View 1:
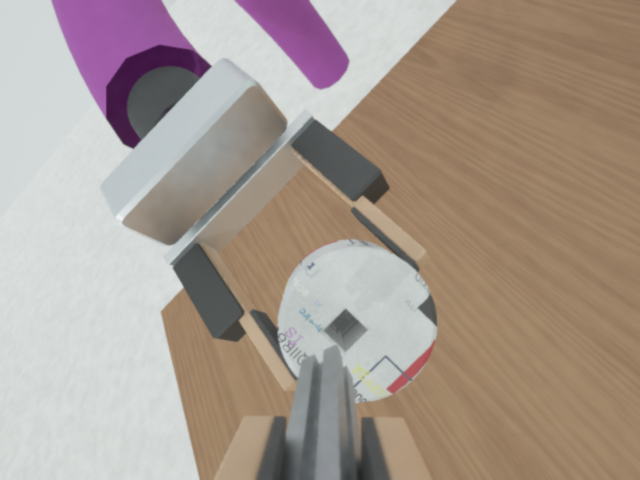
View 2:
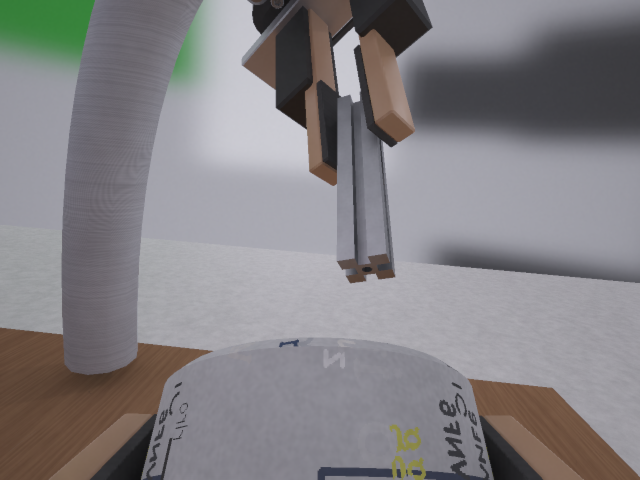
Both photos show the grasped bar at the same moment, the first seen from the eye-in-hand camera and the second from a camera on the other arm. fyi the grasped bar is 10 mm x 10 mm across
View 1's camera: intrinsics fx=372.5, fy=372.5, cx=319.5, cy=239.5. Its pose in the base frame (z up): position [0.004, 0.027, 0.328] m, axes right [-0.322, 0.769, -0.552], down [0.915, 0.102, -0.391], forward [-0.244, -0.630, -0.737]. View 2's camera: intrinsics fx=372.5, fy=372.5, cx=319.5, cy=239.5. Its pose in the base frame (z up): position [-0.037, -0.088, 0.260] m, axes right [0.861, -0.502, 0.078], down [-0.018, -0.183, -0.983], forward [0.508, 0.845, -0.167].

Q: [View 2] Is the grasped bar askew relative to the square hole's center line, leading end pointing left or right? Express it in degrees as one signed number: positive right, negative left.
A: -1.9
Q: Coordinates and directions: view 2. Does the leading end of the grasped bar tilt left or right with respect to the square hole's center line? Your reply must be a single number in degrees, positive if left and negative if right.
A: +1.9
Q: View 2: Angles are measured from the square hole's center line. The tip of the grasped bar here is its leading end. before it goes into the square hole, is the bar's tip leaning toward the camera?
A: no
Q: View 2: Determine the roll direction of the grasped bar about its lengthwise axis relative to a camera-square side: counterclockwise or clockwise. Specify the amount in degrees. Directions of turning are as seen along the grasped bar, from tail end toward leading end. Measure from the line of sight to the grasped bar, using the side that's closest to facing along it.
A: clockwise, 12.2 deg
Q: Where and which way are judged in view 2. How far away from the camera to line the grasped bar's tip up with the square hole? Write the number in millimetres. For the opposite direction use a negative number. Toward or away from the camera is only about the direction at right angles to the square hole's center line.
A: +2.9
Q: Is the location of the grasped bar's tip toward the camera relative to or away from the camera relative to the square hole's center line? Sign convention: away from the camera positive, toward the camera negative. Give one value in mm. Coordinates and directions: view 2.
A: -2.9
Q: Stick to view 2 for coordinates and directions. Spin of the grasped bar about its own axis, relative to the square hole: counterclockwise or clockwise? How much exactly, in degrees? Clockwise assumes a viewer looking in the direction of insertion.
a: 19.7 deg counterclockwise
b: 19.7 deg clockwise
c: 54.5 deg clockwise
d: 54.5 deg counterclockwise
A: b
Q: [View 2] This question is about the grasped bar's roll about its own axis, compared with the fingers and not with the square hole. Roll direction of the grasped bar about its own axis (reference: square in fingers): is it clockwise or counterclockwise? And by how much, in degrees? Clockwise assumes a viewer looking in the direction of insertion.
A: counterclockwise, 25.8 deg
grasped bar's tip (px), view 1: x=327, y=368
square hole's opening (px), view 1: x=346, y=331
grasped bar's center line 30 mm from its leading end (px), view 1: x=324, y=438
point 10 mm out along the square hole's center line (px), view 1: x=349, y=343
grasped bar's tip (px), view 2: x=367, y=269
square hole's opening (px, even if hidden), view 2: x=337, y=387
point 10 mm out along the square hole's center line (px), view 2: x=336, y=333
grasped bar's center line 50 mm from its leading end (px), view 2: x=359, y=114
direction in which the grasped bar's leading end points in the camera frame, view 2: [-0.03, 0.83, -0.56]
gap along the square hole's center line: 22.5 mm
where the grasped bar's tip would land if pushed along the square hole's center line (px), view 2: x=376, y=381
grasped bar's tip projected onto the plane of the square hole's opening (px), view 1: x=323, y=337
